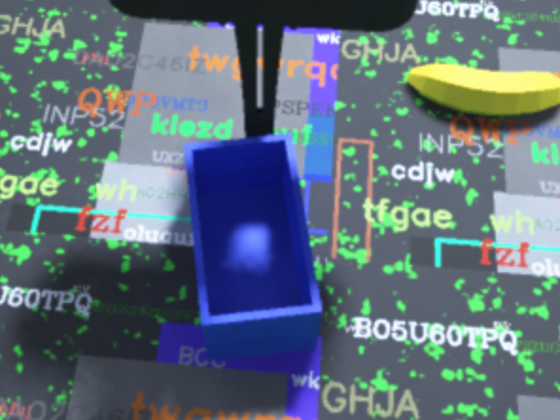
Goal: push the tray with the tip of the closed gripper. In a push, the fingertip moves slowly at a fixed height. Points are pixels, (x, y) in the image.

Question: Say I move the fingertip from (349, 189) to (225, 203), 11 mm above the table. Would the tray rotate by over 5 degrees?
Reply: Yes
